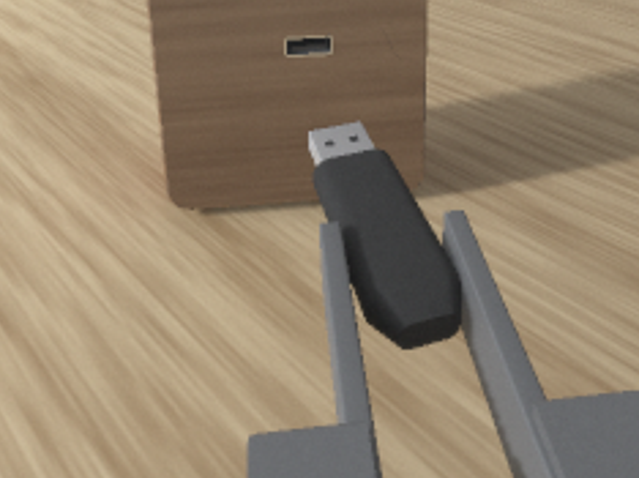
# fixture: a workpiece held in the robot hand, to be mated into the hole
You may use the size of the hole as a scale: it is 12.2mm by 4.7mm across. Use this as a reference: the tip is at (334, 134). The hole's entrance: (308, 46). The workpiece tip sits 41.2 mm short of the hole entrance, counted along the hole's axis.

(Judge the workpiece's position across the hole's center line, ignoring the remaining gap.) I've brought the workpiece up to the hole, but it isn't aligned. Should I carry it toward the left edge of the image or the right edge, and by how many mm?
The left edge, 2.6 mm
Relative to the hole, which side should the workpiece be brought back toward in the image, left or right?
Left
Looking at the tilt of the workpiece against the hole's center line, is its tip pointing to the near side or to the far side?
near side
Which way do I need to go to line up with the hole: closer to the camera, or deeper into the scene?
Closer to the camera.
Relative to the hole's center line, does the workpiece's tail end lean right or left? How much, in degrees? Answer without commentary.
10° right
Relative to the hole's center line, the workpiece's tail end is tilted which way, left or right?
right
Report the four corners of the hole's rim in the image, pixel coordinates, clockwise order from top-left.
(286, 39), (330, 37), (330, 52), (287, 55)
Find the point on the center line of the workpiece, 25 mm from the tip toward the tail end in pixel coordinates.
(373, 213)
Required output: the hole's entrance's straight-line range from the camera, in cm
18.3 cm
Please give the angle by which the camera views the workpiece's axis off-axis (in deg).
38
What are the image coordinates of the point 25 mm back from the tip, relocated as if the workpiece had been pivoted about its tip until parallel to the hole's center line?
(349, 212)
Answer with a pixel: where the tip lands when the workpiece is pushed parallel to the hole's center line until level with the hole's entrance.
(319, 51)
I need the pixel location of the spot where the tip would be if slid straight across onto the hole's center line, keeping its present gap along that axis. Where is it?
(321, 128)
